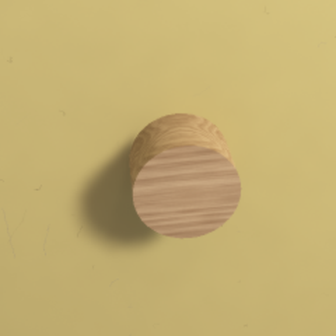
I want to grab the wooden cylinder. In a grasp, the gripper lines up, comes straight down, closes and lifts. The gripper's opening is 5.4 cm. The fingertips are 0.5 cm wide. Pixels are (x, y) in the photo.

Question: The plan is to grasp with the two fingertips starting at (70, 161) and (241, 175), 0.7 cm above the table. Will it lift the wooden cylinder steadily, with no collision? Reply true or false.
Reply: true
